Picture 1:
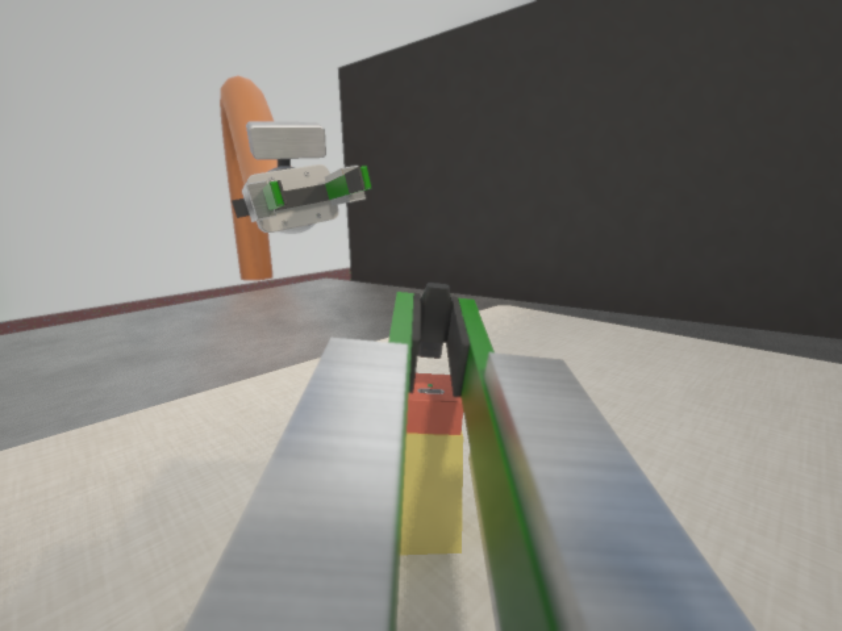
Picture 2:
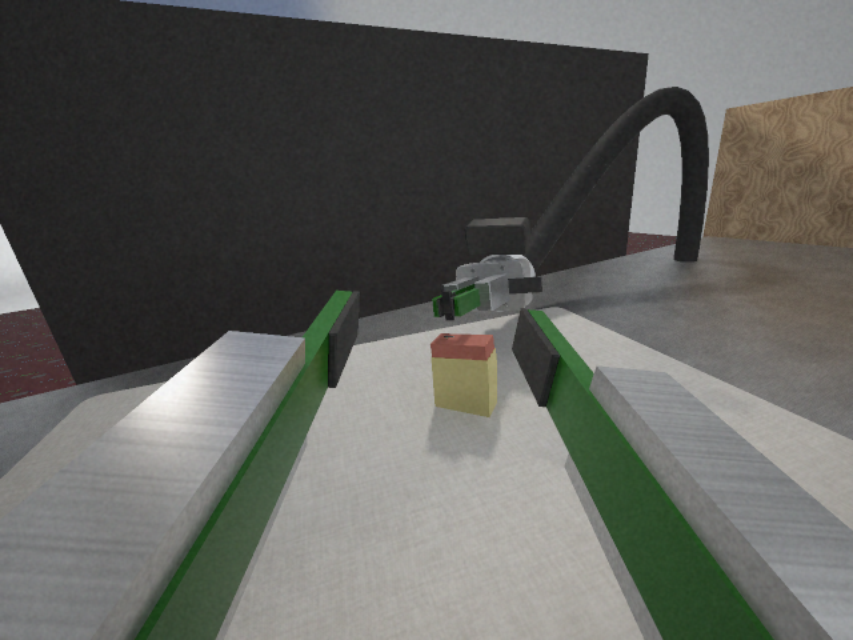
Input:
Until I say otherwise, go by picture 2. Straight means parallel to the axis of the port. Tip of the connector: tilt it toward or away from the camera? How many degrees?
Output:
Away, 8°
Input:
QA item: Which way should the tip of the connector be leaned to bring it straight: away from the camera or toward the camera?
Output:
The tip should be leaned 8° away from the camera.
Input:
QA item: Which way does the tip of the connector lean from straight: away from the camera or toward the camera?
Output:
The tip leans 8° toward the camera.
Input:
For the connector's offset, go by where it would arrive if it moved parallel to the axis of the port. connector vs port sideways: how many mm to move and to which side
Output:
2.8 mm, left
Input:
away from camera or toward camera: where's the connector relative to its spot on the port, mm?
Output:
away from camera, 1.8 mm
